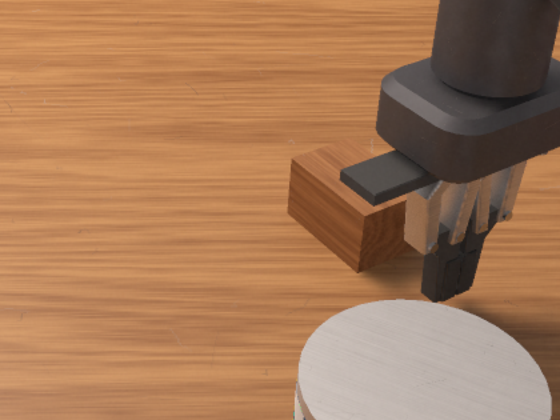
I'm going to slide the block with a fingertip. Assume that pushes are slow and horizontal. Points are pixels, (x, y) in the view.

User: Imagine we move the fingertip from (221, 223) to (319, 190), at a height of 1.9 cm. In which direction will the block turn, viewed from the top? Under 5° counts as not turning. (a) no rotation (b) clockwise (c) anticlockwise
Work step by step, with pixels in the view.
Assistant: In the view, it goes mostly right.
The center of mass is at (353, 203).
The push's line passes above the center of mass.
Pushing right, above the center of mass, turns it clockwise.
Answer: b
